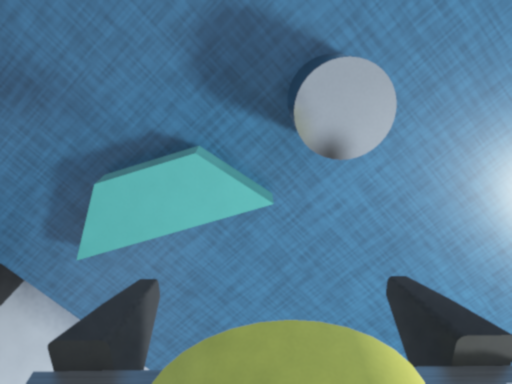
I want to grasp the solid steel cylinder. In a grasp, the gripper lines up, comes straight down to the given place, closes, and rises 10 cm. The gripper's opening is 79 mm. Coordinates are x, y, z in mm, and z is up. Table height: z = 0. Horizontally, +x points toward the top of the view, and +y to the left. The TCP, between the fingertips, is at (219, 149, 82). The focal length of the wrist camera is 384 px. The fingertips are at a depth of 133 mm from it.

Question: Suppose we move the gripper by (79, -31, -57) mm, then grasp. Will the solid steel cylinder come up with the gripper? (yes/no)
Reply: no

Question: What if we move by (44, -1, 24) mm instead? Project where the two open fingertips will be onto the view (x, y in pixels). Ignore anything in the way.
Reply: (122, 197) and (444, 194)

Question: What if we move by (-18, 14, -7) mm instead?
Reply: (130, 318) and (337, 315)

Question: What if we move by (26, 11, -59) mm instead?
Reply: (158, 165) and (328, 163)

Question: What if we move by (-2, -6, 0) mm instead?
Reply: (178, 292) and (404, 290)

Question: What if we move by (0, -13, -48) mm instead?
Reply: (210, 226) and (380, 224)

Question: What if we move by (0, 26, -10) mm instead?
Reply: (95, 272) and (308, 270)

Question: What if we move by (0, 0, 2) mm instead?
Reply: (158, 291) and (388, 288)
